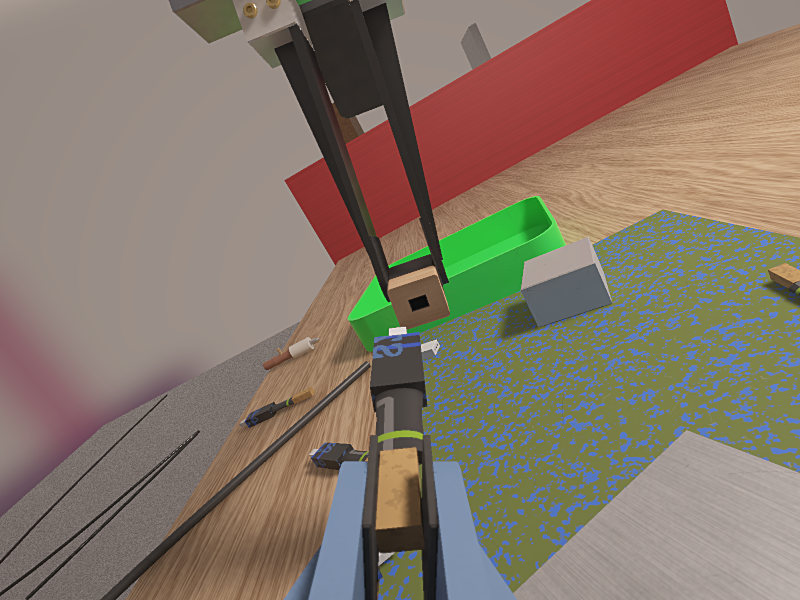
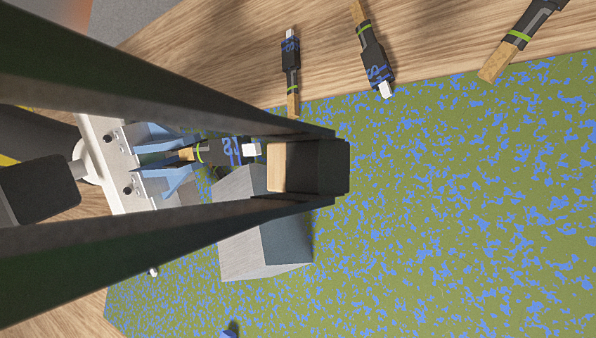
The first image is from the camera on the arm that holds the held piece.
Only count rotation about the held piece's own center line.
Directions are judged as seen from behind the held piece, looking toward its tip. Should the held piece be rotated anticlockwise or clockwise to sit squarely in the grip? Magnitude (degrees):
7° clockwise
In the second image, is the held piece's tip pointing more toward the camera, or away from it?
Toward
